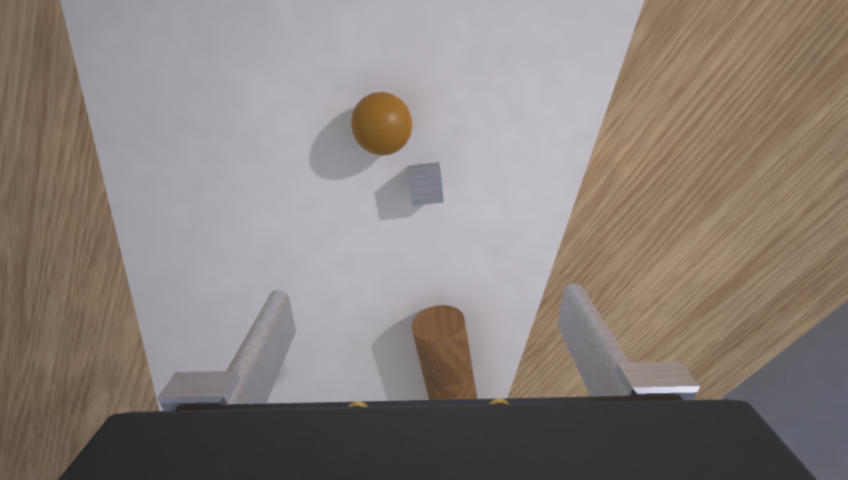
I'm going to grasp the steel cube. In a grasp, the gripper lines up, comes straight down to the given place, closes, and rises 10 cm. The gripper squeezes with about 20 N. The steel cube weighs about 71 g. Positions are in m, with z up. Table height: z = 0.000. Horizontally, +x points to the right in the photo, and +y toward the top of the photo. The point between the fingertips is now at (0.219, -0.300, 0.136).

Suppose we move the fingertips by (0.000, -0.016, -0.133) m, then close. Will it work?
No

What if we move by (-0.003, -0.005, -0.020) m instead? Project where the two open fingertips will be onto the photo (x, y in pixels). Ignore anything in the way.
(302, 292) and (537, 287)

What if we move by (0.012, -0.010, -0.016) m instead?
(336, 306) and (571, 301)
